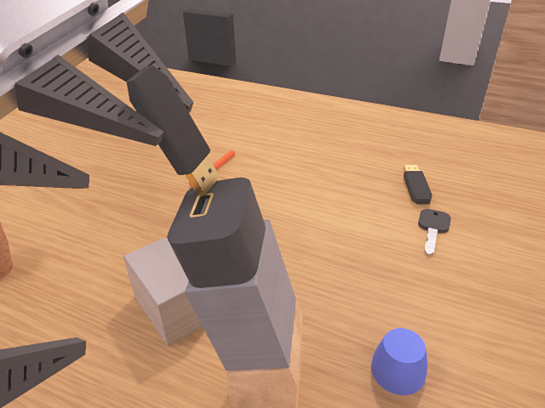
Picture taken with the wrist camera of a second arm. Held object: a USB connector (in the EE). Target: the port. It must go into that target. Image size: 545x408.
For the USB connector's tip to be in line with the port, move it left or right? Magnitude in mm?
5.6 mm left

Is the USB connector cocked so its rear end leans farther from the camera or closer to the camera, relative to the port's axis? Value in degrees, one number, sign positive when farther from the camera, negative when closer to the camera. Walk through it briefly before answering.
Tip at x=209, y=186
50 mm back along its center line: x=142, y=77
If it were straight, that would be at x=162, y=71
The difference has a component of 2.8 px farther from the camera
At about 0.81 px/mm, that's 2.8 / 0.81 = 3.5 mm
Its rear end leans asin(3.5 / 50) = 4° that way, so its tip points closer to the camera
Answer: 4

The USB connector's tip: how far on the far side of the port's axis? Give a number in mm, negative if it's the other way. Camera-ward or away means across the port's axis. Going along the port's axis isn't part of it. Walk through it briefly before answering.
Tip at x=209, y=186, port at x=201, y=204
Gap along the axis ≈ 0.8 mm
Pushed straight in, it lands at x=209, y=187
Its miss has a component of 13.0 px farther from the camera
Scale that way ≈ 1.29 px/mm
Offset = 13.0 / 1.29 = 10.1 mm
Answer: 10.1

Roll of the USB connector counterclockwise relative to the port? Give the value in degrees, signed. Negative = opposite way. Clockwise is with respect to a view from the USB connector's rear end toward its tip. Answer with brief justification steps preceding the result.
Across its tip, its midline runs from x=201, y=195 to x=216, y=176
Matched to the port, that would run from x=205, y=194 to x=212, y=177
So it's rolled about 21° clockwise
Answer: -21

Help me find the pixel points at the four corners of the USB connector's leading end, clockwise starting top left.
x=212, y=177, x=220, y=176, x=205, y=195, x=197, y=195

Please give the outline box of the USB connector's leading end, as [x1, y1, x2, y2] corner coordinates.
[197, 176, 220, 195]

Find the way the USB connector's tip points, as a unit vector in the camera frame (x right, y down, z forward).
[0.41, 0.75, 0.52]

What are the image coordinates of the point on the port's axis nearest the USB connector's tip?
x=201, y=203

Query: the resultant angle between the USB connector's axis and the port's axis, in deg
9
